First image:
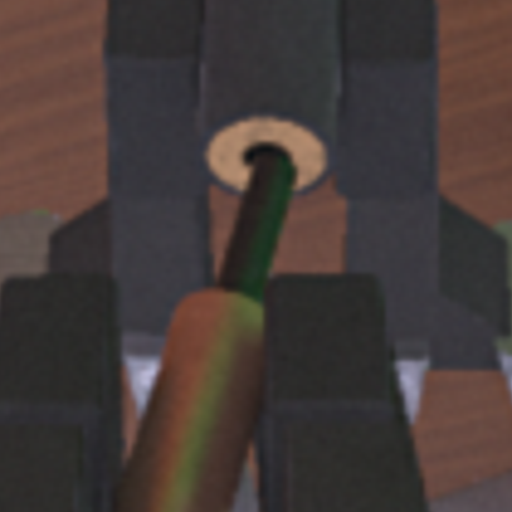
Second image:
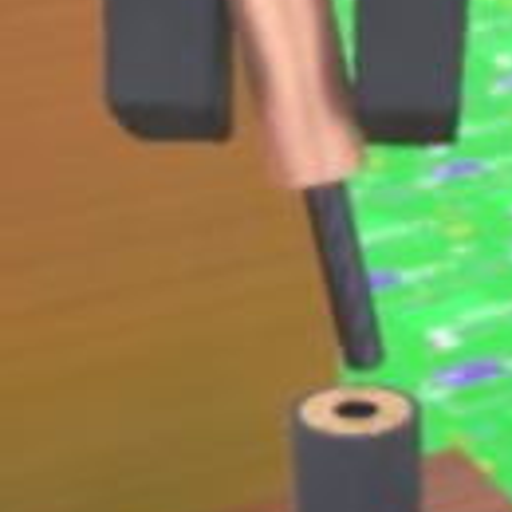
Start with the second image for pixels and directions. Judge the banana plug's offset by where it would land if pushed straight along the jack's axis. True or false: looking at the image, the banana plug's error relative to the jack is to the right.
True
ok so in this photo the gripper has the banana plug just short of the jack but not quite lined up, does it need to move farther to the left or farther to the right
farther to the left
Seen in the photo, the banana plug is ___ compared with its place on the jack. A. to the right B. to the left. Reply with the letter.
A
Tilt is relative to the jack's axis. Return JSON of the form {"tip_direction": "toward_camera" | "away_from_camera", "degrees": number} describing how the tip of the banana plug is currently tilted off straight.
{"tip_direction": "toward_camera", "degrees": 5}
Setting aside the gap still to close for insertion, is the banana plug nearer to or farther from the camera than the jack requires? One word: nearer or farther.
farther
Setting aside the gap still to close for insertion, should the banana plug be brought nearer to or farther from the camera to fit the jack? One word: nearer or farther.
nearer
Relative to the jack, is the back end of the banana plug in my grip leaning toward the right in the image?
No
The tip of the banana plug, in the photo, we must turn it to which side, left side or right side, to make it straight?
left
